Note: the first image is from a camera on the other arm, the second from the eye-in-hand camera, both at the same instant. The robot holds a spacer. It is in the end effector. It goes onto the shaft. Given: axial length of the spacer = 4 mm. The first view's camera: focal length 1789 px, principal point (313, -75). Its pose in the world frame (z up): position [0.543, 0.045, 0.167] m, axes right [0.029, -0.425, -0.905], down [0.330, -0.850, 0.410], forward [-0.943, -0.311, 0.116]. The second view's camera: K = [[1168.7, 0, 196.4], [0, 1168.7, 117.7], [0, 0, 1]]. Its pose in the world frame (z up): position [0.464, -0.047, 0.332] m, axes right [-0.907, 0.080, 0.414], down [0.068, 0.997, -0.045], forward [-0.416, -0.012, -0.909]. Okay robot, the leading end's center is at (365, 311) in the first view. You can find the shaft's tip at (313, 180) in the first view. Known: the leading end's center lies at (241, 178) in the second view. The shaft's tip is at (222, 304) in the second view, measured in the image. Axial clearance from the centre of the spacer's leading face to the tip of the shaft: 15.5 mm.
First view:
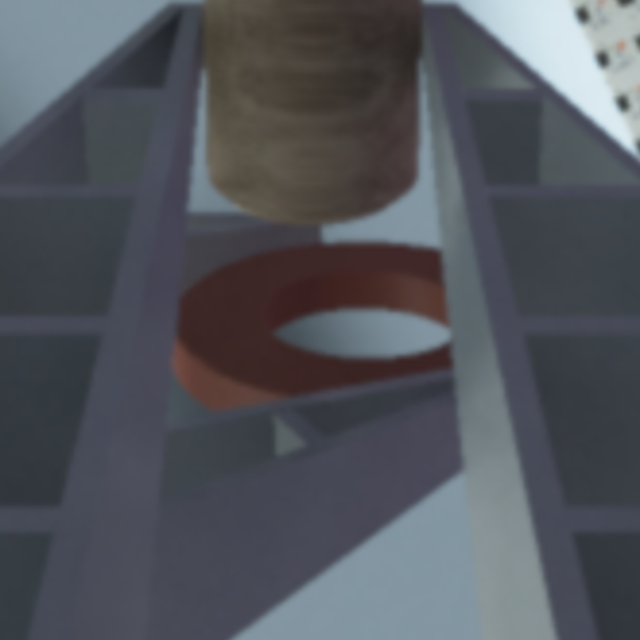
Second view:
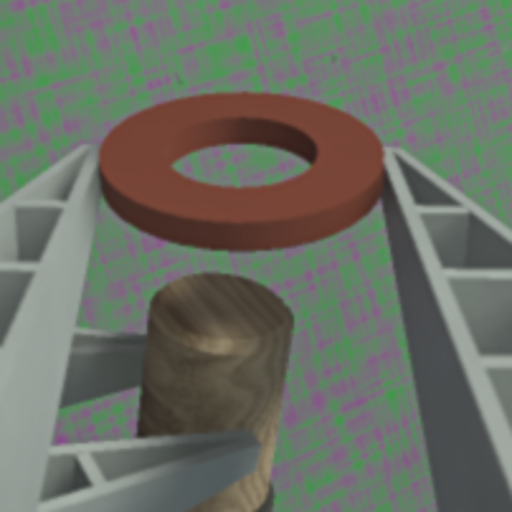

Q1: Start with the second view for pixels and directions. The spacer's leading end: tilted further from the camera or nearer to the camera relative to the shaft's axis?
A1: Further
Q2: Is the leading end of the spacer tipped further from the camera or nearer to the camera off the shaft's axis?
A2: Further
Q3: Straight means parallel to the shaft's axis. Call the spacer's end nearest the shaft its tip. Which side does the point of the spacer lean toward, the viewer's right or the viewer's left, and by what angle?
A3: The viewer's right, 7°
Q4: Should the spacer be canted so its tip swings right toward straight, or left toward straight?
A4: Left
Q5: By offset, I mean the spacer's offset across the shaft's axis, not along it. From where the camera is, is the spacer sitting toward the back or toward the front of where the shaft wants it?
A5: back
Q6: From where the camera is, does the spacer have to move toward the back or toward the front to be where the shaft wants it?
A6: front
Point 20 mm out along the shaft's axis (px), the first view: (313, 372)
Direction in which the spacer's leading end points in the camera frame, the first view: [0.00, -0.98, -0.20]
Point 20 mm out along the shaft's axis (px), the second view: (241, 164)
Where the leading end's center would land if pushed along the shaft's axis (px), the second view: (227, 282)
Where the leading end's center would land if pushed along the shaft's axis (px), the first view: (366, 164)
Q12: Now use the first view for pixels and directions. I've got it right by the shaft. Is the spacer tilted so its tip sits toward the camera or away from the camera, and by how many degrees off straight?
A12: Tip away from the camera, 8°
